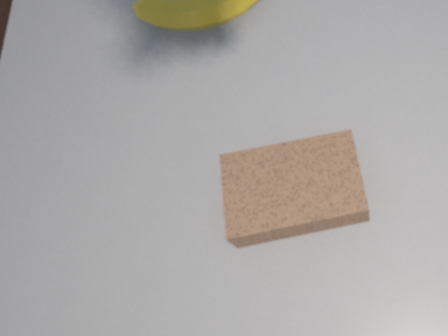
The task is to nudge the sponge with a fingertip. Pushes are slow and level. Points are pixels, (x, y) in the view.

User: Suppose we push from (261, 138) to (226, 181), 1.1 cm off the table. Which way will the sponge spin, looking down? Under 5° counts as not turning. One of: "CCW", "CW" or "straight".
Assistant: CCW
